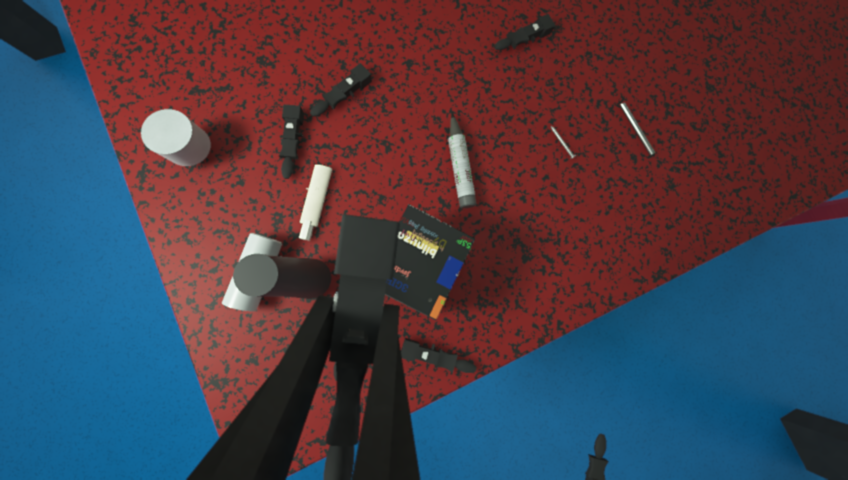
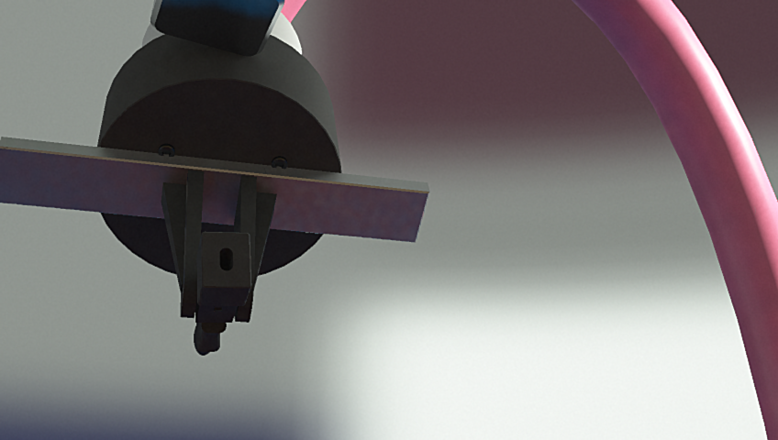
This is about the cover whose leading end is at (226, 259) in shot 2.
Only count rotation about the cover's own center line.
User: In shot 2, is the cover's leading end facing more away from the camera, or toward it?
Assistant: Toward
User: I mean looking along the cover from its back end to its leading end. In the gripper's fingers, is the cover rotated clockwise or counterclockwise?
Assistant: Clockwise
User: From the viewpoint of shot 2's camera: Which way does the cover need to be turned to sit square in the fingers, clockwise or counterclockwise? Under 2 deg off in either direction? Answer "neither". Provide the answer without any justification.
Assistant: Clockwise
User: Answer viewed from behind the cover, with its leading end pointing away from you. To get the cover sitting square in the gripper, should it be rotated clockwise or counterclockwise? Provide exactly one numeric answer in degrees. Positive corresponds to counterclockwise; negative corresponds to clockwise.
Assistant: 5
